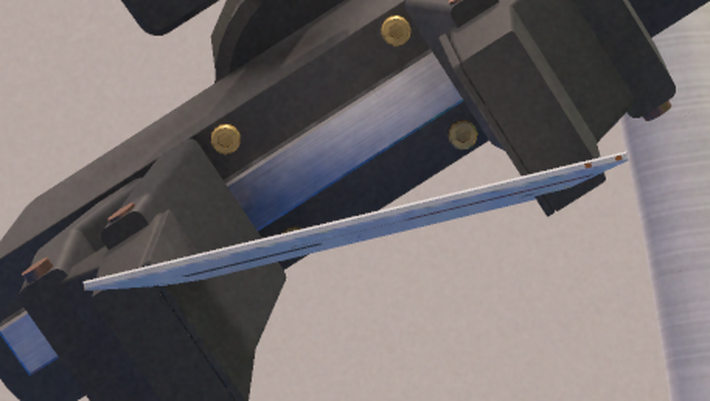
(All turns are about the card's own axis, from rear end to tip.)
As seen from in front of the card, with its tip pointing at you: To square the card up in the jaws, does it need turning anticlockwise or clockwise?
Anticlockwise
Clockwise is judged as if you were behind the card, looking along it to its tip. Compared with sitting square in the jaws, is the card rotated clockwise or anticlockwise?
Anticlockwise
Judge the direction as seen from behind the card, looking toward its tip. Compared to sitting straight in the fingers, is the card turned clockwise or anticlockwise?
Anticlockwise
